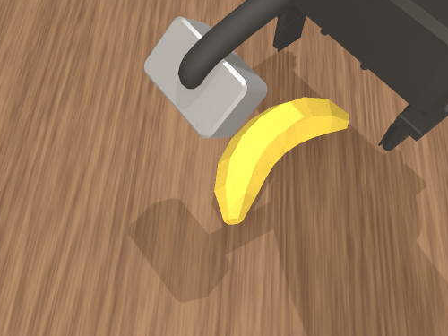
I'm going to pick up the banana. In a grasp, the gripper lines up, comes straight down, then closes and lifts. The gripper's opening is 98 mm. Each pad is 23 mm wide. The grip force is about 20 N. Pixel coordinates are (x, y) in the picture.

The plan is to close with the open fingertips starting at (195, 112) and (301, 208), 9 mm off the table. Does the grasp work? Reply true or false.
true
